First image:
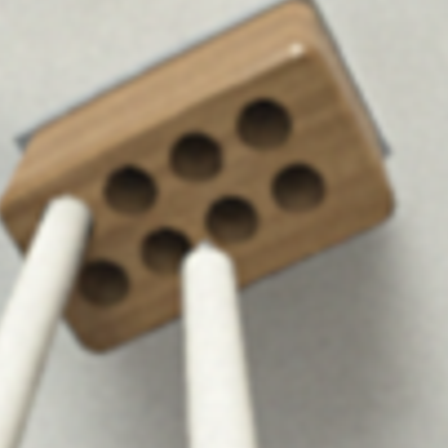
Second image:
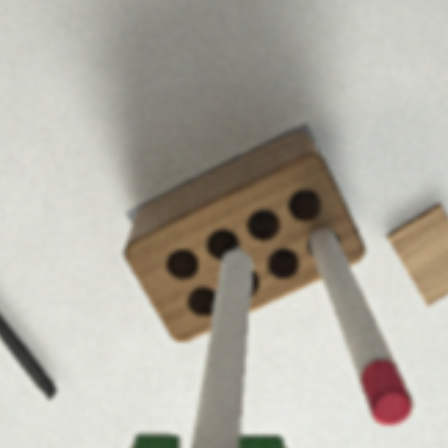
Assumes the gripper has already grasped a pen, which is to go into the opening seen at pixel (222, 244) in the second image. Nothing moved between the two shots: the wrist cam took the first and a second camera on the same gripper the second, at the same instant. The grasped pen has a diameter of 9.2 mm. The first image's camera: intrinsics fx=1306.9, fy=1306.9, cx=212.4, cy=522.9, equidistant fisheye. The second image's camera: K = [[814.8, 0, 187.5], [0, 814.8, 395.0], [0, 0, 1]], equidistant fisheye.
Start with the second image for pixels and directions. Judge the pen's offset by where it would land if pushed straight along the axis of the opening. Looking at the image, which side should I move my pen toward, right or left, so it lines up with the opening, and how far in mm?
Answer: Left, 5.1 mm
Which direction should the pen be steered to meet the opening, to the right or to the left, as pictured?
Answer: It should be steered to the left.
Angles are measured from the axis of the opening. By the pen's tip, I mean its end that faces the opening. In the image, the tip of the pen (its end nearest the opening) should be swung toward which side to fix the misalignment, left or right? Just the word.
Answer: left
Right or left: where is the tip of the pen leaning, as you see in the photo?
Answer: right
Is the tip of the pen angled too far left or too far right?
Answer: Too far right
